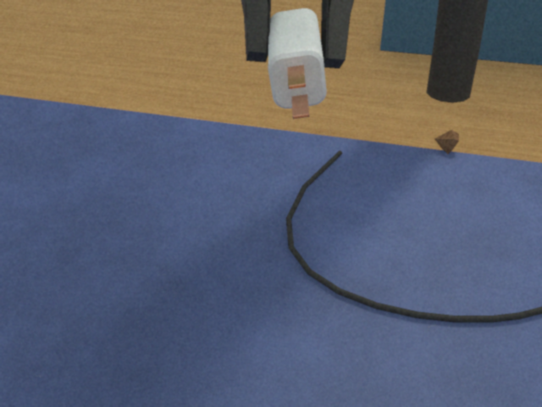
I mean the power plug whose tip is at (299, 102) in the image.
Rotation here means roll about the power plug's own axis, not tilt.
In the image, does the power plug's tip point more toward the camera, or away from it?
Toward
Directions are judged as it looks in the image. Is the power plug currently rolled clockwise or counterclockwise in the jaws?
Counterclockwise
